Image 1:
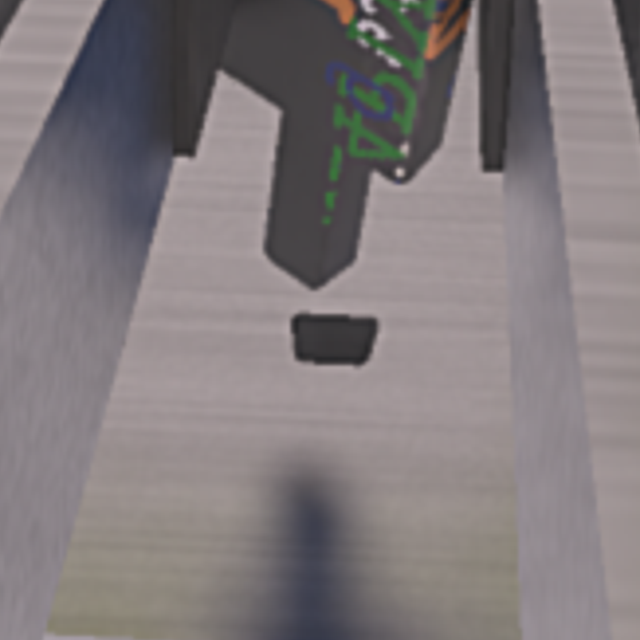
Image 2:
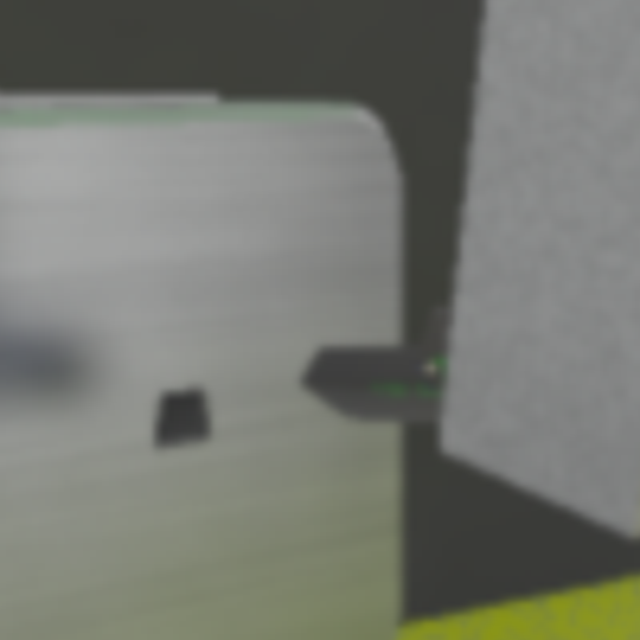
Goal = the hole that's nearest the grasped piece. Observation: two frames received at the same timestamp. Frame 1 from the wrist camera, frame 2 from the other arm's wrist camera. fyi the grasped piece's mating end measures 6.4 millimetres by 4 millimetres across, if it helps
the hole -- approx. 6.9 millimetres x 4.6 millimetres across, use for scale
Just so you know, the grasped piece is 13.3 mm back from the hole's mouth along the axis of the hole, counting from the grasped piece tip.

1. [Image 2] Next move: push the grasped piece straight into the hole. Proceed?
No. Tilt the grasped piece's rear end 3° toward the bottom of the picture and 6° further from the camera, pivoting on its leading end. Twist it 32° anticlockwise, as seen from its rear end. Move the grasped piece 0.39 cm toward the bottom of the picture and 0.13 cm nearer to the camera. Then push it straight in.
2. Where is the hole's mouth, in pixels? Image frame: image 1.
(333, 339)
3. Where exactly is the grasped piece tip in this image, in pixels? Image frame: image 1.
(304, 260)
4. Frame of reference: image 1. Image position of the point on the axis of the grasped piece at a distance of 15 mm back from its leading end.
(325, 122)
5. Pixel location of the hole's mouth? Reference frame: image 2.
(182, 417)
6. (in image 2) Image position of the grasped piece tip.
(326, 380)
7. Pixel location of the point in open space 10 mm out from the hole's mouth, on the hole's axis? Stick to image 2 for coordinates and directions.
(277, 427)
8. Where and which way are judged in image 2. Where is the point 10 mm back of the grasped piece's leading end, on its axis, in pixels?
(418, 381)
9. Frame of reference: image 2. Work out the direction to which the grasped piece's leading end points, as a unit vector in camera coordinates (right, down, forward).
[-0.74, 0.12, 0.66]
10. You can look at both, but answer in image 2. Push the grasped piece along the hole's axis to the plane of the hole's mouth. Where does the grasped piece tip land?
(198, 369)
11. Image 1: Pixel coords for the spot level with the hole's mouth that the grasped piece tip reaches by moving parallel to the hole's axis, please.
(305, 379)
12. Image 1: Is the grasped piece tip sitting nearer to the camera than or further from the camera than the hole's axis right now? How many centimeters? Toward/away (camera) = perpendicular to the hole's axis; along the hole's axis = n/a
0.35 cm nearer
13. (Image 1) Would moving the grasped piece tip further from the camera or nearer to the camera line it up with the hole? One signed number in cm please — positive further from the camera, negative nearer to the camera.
+0.35
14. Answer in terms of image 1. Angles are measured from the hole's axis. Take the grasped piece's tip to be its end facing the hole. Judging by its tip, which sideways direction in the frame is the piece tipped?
Left
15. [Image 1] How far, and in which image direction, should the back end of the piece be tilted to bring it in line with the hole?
5° to the left
